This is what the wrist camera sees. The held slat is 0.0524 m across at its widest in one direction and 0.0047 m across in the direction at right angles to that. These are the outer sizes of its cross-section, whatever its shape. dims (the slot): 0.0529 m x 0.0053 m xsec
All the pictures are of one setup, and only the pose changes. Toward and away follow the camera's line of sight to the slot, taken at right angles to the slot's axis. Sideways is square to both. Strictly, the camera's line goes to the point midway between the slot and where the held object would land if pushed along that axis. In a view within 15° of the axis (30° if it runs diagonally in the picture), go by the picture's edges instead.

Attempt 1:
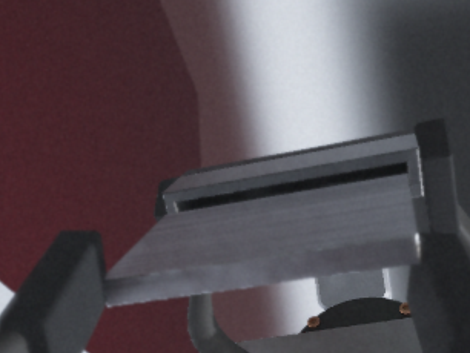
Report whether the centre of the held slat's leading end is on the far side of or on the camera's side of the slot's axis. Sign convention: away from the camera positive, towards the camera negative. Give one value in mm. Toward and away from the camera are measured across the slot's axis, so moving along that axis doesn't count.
0.0
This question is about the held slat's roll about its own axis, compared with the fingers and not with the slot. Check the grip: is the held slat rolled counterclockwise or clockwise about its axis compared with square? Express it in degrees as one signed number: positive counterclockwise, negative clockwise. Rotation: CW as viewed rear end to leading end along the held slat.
12
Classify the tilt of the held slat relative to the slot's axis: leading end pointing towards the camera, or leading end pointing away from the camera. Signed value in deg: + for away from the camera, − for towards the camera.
0
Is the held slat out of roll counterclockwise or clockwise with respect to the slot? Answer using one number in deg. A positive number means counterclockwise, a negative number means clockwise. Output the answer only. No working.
0
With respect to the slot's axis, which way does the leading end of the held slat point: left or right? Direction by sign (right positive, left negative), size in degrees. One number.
0
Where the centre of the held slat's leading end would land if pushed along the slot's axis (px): (288, 194)

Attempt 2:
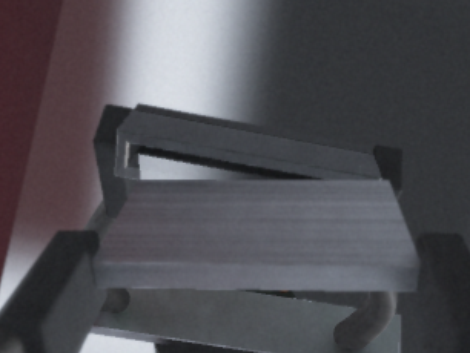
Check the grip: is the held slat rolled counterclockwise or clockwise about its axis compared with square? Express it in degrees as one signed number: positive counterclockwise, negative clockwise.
0
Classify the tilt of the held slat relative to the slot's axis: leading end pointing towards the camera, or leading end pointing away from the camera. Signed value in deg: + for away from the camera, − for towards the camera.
0
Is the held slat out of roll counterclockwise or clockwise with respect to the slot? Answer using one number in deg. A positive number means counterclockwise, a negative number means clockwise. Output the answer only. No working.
11
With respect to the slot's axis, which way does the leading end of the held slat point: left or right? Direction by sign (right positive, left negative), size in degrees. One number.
0
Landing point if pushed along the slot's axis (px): (263, 178)

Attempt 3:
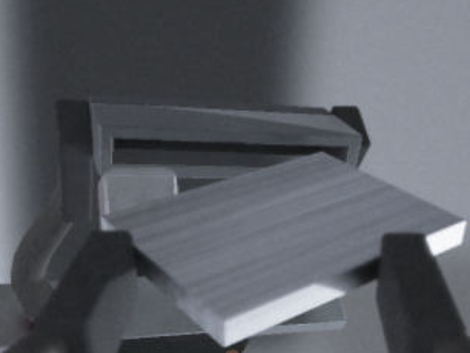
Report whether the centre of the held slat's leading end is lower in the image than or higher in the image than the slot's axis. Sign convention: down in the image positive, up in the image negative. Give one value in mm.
2.2
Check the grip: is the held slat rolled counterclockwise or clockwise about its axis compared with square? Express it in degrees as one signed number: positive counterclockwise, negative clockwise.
-2
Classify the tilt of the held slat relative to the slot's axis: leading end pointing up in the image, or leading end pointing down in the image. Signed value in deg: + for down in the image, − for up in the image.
-2
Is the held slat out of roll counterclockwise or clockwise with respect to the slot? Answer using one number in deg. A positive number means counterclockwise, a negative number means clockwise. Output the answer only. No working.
8
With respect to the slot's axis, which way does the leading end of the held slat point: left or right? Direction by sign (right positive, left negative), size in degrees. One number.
-20
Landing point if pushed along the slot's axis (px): (206, 168)
